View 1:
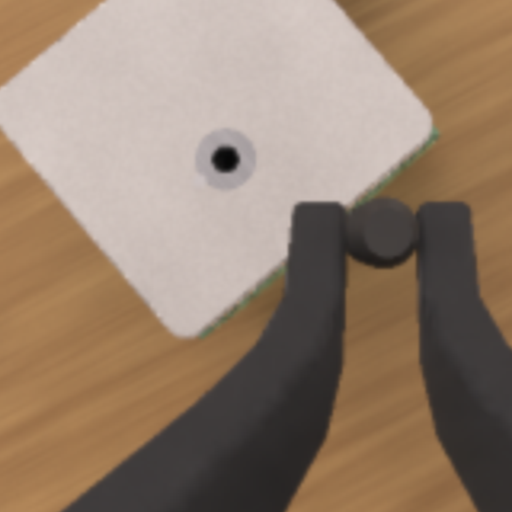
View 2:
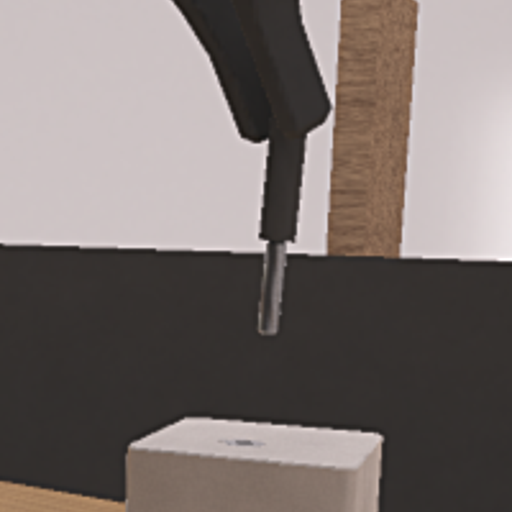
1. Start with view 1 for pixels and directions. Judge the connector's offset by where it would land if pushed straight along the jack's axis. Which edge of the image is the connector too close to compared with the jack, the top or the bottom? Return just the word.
bottom
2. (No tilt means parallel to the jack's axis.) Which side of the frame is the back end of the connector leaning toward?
Right
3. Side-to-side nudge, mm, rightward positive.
-21 mm
